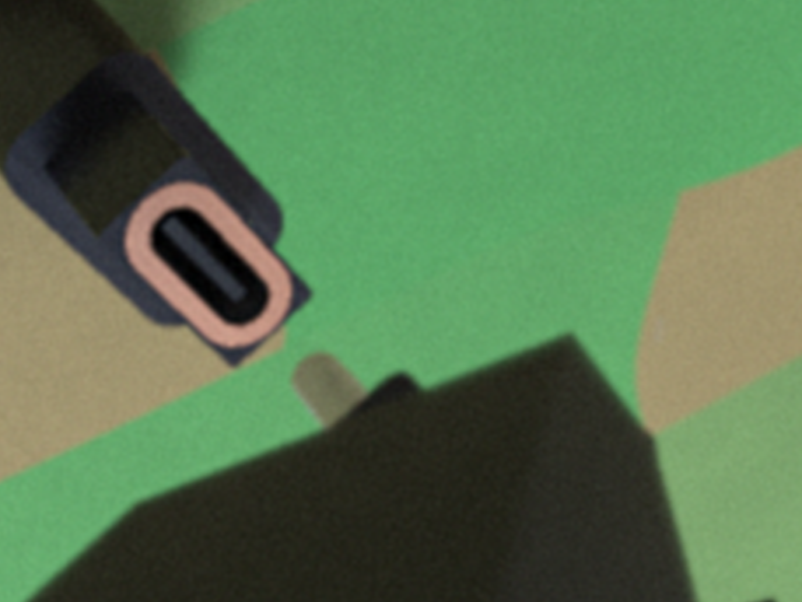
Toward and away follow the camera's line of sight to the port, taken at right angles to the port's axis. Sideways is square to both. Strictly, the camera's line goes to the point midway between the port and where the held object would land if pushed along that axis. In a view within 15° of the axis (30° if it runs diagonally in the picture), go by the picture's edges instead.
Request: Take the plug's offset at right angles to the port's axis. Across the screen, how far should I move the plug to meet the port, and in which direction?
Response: 0.7 mm to the left
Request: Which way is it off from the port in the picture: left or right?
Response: Right
